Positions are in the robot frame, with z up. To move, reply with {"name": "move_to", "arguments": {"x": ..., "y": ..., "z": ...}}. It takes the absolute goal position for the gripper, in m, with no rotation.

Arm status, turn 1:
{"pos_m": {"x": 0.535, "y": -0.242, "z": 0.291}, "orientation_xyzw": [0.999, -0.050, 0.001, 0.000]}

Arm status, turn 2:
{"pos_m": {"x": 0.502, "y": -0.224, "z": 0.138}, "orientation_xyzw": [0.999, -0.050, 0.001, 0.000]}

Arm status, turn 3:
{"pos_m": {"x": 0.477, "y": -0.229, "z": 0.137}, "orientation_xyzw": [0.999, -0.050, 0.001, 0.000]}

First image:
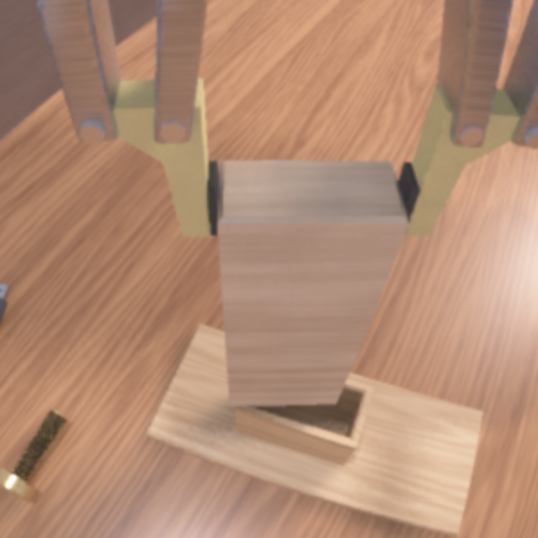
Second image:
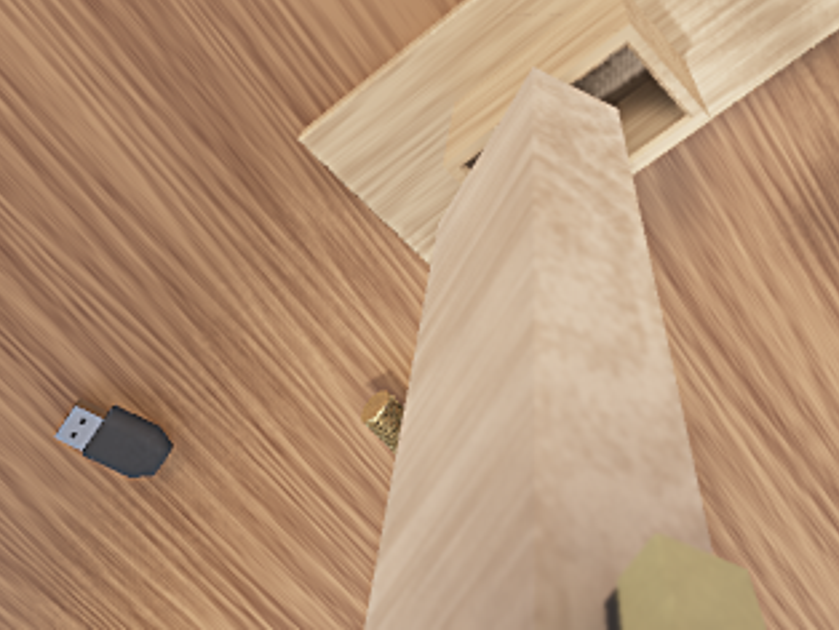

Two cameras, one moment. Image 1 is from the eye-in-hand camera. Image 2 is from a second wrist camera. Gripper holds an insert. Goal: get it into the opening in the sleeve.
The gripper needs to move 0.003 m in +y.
{"name": "move_to", "arguments": {"x": 0.477, "y": -0.226, "z": 0.137}}

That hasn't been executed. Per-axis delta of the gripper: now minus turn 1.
{"x": -0.058, "y": 0.013, "z": -0.154}
